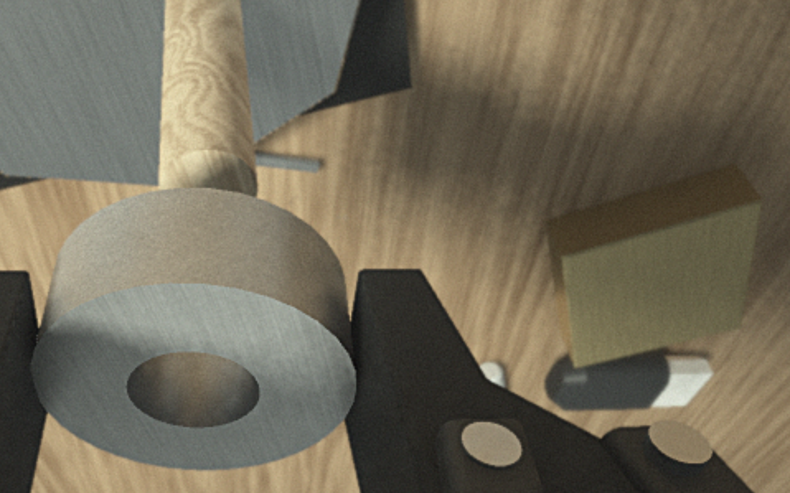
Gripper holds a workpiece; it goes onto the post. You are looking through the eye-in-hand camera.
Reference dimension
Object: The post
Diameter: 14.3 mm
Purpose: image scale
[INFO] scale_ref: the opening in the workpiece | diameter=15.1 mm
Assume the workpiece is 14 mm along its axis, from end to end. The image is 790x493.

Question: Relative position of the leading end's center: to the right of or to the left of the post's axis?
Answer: left
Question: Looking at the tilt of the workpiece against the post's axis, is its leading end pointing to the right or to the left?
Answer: right
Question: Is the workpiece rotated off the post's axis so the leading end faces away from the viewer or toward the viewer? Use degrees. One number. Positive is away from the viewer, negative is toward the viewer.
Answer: 0
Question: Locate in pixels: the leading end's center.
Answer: (199, 298)
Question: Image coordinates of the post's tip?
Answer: (208, 190)
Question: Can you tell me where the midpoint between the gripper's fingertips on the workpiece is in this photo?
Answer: (195, 338)
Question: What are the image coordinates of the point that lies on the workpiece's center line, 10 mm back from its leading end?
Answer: (195, 363)
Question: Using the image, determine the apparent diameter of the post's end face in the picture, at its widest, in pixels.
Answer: 99 px
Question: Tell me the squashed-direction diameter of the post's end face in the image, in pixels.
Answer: 76 px
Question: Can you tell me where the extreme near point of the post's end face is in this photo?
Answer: (207, 149)
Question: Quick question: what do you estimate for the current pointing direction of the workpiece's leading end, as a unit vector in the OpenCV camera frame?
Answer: [0.04, -0.76, 0.65]
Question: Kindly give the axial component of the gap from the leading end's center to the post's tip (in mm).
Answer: 21 mm
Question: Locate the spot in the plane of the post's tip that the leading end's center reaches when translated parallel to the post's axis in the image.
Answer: (197, 188)
